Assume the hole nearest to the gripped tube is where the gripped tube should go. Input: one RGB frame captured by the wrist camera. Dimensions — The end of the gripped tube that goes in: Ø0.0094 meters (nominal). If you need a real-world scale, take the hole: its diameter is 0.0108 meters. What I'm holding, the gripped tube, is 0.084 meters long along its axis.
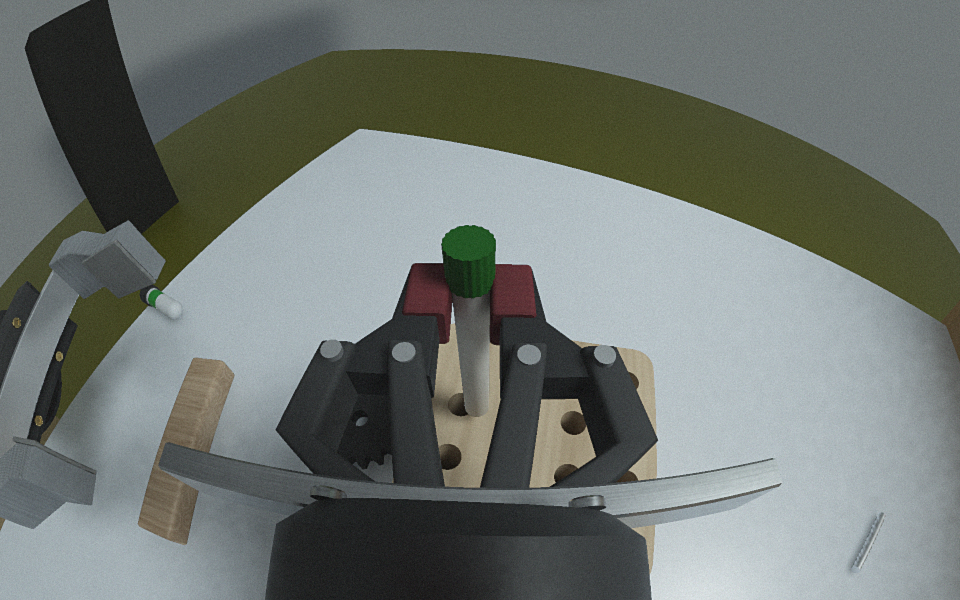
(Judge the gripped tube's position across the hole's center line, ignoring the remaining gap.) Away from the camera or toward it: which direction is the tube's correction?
Away from the camera.
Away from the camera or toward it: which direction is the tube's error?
Toward the camera.
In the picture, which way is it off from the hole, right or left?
right
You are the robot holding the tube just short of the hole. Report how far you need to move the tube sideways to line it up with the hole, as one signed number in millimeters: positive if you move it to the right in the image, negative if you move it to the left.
-6 mm
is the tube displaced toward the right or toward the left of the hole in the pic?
toward the right
